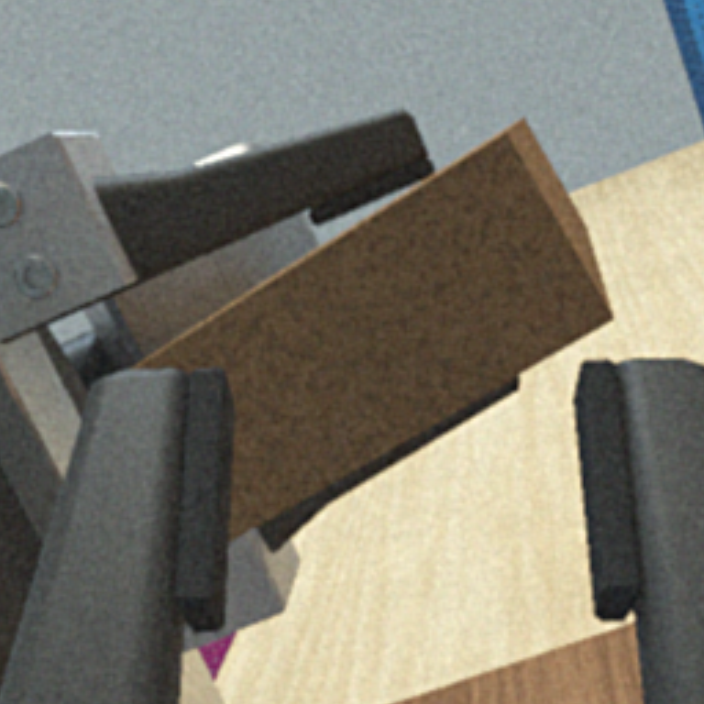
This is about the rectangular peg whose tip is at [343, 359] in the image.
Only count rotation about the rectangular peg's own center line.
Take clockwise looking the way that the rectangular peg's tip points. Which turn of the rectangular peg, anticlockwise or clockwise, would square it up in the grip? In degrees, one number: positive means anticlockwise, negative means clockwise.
9

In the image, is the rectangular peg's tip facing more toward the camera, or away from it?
toward

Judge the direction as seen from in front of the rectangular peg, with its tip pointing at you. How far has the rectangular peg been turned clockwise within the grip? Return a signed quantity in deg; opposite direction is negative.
-9
